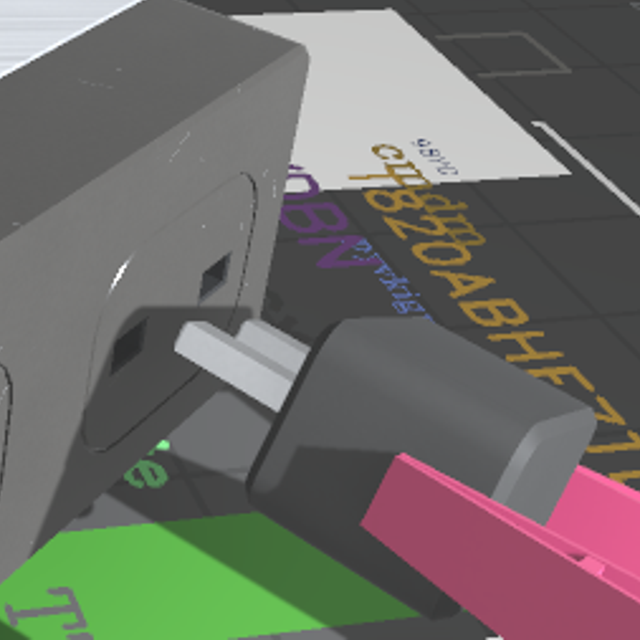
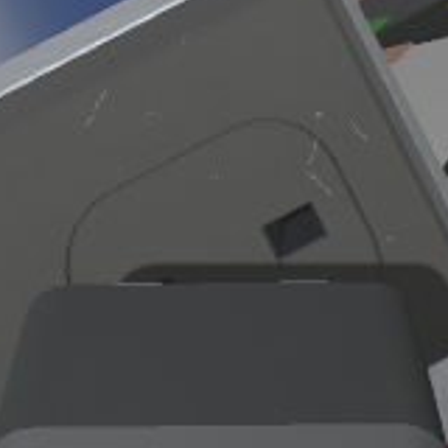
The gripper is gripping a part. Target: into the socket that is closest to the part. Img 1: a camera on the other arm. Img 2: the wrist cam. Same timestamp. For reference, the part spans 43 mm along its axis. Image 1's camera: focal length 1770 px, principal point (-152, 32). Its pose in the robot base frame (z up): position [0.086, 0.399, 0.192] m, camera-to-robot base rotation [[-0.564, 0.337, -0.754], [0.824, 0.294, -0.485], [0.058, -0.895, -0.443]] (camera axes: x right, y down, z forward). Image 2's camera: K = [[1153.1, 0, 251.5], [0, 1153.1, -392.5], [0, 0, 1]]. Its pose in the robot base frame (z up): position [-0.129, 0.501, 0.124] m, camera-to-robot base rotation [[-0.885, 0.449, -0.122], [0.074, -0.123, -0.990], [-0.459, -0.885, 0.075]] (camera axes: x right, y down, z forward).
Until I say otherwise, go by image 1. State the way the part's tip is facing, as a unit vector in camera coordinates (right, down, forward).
[-0.75, -0.41, 0.52]
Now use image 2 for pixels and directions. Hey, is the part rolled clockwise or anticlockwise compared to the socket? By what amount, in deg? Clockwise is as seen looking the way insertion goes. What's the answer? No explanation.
Clockwise, 27.5°
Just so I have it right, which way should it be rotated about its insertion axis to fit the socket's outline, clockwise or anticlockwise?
Anticlockwise
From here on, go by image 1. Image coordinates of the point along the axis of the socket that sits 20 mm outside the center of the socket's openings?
(308, 376)
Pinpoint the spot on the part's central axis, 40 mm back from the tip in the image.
(504, 499)
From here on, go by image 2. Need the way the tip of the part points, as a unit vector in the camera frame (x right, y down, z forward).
[-0.02, -0.01, 1.00]
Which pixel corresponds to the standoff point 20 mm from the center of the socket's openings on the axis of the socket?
(217, 351)
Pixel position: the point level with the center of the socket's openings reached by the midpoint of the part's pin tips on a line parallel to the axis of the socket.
(223, 269)
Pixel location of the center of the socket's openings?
(224, 269)
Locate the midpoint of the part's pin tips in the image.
(221, 294)
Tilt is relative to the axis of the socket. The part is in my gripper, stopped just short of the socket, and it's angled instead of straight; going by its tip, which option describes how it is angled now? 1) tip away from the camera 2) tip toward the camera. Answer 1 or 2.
2
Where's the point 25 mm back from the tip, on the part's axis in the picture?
(219, 430)
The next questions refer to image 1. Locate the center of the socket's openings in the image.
(173, 311)
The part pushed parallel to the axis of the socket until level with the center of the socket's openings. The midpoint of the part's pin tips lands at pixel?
(172, 311)
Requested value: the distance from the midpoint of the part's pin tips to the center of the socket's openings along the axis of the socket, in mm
7 mm
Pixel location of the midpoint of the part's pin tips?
(216, 332)
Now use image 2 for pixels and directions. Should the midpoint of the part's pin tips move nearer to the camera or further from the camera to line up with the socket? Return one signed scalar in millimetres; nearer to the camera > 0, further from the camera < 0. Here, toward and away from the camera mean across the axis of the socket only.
0
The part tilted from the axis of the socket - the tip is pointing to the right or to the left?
Left
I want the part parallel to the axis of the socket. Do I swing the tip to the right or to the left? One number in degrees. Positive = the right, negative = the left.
2.6
